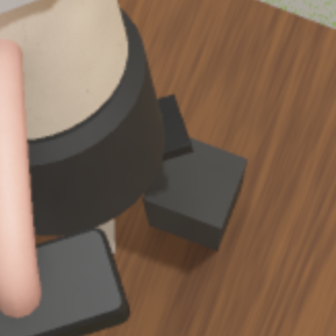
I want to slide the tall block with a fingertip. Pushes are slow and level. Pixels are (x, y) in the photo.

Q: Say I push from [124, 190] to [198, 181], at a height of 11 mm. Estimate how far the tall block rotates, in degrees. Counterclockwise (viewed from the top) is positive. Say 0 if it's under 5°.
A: -41
